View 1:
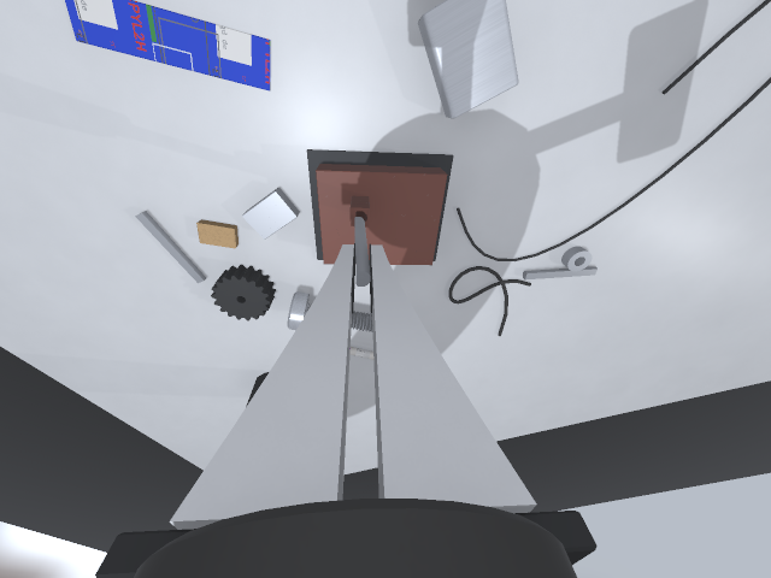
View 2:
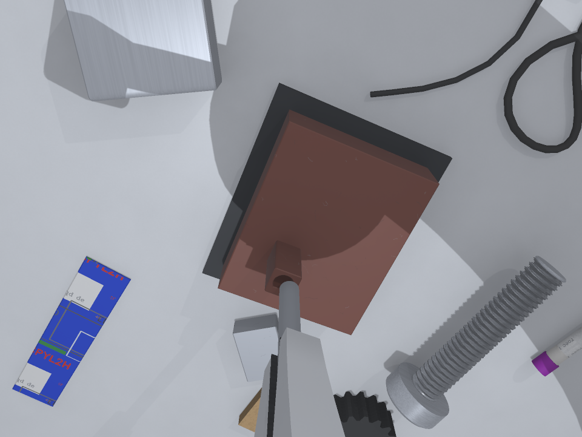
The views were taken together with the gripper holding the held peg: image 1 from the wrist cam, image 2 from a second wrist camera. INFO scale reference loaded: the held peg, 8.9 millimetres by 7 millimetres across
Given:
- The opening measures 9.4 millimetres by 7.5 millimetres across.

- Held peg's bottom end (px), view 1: [358, 222]

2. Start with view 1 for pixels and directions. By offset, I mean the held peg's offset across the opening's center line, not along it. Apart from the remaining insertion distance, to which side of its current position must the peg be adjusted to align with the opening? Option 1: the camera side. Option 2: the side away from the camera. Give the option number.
1
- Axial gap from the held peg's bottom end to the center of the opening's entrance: 0.3 mm

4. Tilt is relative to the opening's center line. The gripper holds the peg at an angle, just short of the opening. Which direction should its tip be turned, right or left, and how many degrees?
Right, 2.1 degrees
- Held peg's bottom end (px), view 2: [289, 289]
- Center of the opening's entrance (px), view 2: [283, 284]
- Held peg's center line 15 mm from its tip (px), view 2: [289, 307]

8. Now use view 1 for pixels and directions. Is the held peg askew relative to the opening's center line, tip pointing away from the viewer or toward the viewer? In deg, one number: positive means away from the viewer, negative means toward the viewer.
0.5
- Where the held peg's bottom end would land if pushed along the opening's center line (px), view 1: [358, 222]
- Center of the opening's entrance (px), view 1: [360, 217]
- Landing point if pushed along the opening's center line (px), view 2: [289, 289]
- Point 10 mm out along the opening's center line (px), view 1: [359, 223]
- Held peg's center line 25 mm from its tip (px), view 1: [359, 237]
